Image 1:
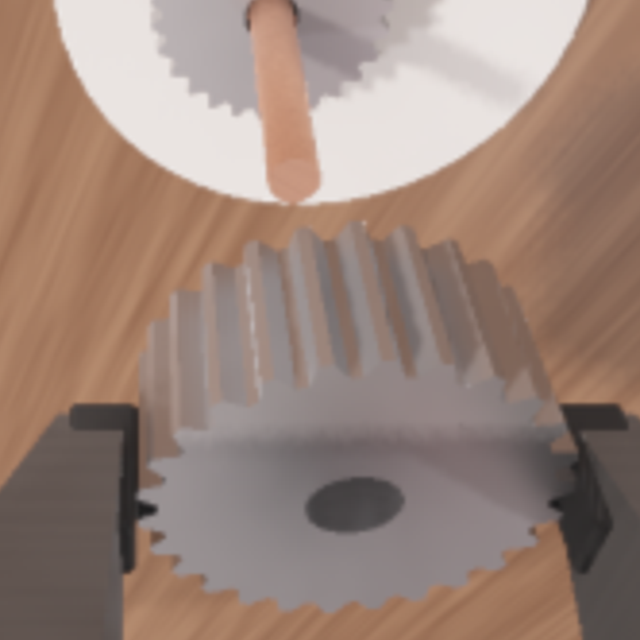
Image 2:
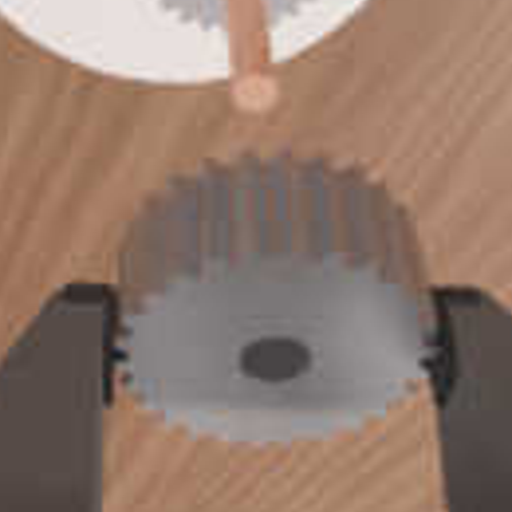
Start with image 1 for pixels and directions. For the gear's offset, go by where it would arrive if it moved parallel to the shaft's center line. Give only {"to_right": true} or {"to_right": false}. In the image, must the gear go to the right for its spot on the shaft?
{"to_right": false}
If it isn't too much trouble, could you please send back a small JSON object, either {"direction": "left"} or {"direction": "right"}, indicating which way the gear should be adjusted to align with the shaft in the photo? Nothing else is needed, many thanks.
{"direction": "left"}
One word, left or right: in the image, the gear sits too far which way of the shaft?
right
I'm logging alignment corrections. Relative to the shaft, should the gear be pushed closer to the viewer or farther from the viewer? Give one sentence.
It should be pushed farther from the viewer.
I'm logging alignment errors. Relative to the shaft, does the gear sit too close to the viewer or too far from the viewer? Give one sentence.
It sits too close to the viewer.
